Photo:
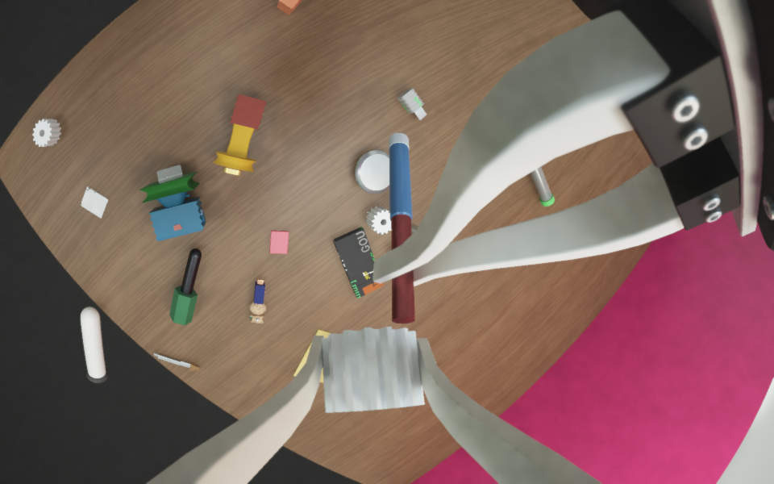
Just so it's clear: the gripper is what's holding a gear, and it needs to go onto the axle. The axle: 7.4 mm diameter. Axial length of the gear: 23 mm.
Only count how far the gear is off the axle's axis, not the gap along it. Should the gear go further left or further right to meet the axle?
right

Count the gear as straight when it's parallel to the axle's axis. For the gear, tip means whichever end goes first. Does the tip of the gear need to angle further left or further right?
Further right

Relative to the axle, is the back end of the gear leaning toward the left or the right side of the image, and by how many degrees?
Toward the right side, 6 degrees
